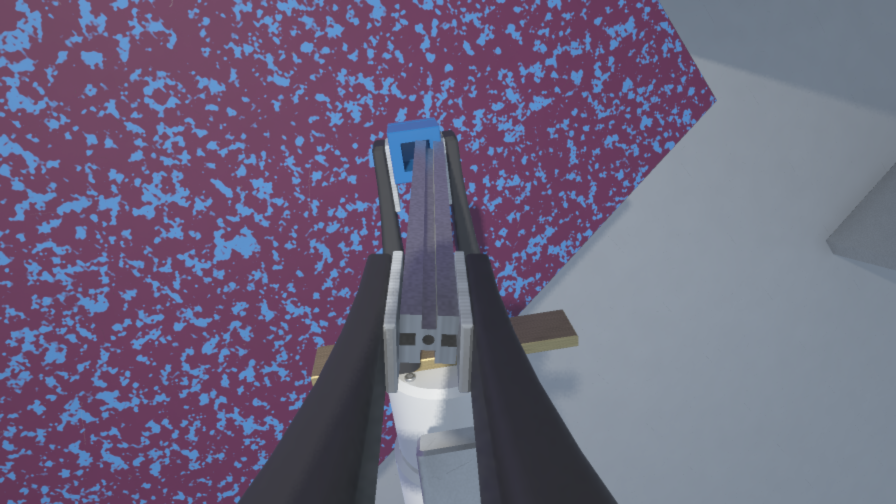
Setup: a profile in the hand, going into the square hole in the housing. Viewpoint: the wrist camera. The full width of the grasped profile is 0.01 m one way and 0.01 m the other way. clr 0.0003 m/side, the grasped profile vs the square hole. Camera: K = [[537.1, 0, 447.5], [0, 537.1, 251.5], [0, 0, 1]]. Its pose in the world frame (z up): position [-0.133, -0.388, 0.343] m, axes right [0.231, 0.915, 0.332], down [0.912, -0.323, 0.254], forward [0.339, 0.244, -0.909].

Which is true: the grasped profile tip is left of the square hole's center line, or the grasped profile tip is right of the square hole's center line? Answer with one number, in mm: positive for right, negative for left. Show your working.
Leading end at (428, 154), square hole at (416, 155)
Gap along the axis ≈ 1.8 mm
Pushed straight in, it lands at (428, 153)
Its miss has a component of 11.8 px right
Scale that way ≈ 2.76 px/mm
Offset = 11.8 / 2.76 = 4.3 mm
=> 4.3
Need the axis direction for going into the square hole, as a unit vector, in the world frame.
[-0.02, 0.26, -0.97]
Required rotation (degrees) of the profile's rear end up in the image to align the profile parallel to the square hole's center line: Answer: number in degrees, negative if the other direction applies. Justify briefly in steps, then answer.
Leading end at (428, 154)
50 mm back along its center line: (428, 205)
If it were straight, that would be at (439, 187)
The difference has a component of 18.8 px down in the image
At about 3.55 px/mm, that's 18.8 / 3.55 = 5.3 mm
Its rear end leans asin(5.3 / 50) = 6° that way, so its leading end points up in the image
=> 6
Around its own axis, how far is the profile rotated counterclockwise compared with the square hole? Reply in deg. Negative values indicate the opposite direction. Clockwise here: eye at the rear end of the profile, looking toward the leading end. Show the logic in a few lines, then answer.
Across its leading end, its midline runs from (414, 153) to (442, 155)
Matched to the square hole, that would run from (415, 156) to (442, 152)
So it's rolled about 10° clockwise
=> -10
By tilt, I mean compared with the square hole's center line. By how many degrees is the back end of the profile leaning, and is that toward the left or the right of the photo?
3°, toward the left.
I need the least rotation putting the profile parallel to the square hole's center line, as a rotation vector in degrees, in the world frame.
[-5, -5, -1]
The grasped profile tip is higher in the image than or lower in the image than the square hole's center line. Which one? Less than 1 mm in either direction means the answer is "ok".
ok
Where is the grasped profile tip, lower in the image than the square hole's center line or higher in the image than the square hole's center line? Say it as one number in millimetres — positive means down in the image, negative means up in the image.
-0.7
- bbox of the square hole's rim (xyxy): [400, 139, 433, 172]
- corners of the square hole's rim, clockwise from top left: (400, 143), (429, 139), (433, 168), (404, 172)
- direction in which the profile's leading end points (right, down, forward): [-0.03, -0.45, 0.89]
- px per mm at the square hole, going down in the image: 2.8
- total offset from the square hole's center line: 4.3 mm
